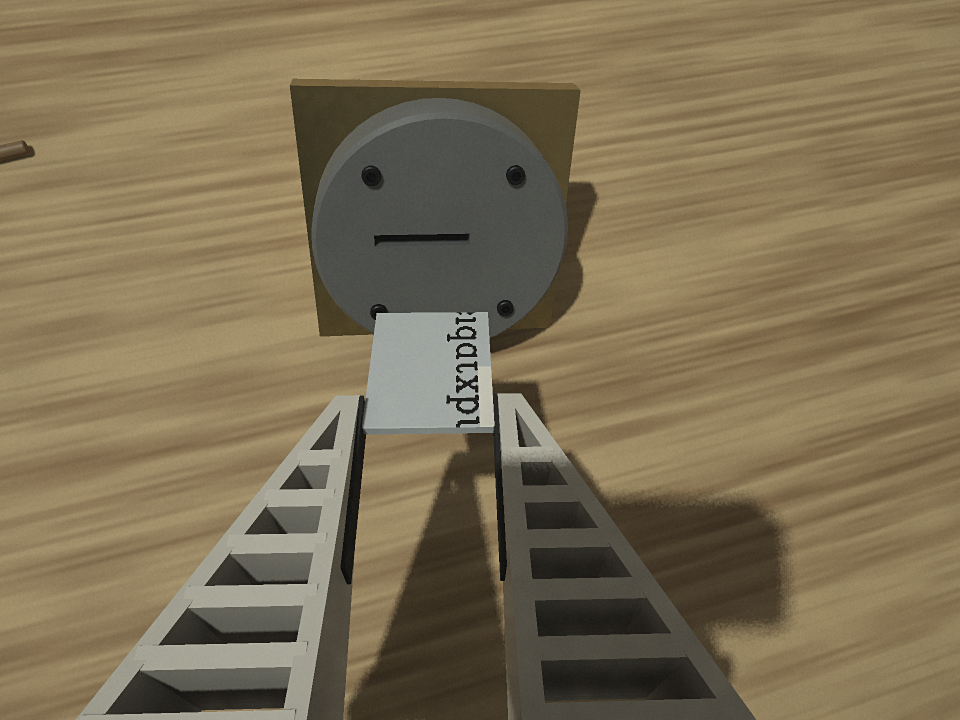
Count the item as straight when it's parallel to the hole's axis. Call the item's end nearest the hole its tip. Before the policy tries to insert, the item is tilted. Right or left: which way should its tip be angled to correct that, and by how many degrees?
Left, 7 degrees

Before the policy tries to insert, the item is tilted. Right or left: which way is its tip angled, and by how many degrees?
Right, 7 degrees

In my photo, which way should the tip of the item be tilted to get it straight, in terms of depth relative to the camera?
Away from the camera

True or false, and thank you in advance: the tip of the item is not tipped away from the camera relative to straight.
True

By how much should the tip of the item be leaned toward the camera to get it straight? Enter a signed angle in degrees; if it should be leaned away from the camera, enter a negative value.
-8°

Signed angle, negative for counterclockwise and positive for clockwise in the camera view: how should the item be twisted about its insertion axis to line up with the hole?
3°

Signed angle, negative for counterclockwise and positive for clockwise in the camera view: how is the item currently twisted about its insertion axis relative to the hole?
-3°

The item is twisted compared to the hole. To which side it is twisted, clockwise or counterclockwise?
Counterclockwise
